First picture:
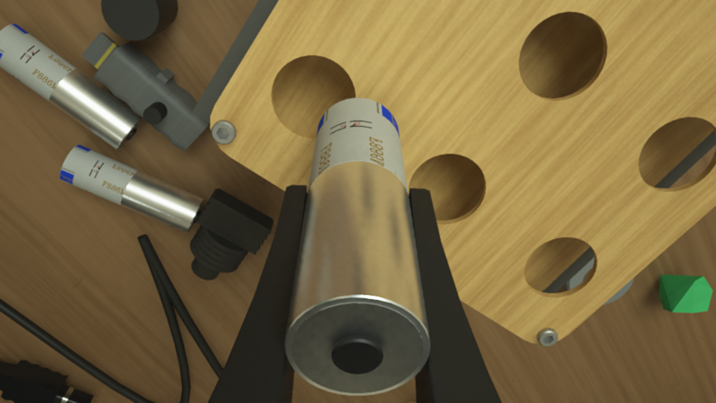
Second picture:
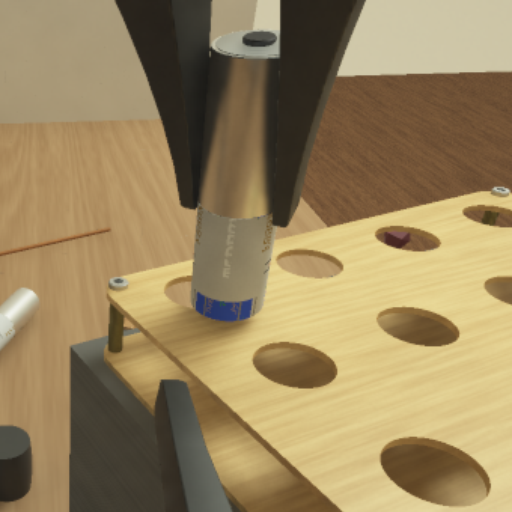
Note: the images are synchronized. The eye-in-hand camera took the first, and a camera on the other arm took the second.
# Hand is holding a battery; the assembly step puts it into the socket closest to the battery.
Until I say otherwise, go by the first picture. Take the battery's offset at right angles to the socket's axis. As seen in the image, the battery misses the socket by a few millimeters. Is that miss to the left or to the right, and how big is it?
To the right, 12.3 mm
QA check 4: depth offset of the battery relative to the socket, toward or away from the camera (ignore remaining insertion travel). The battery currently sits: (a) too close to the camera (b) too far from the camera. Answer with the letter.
b
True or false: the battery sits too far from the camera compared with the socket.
True
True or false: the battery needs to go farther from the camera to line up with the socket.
False
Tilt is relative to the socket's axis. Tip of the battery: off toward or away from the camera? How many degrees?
Toward, 7°
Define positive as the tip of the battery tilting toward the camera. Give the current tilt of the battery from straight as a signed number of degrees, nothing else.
7
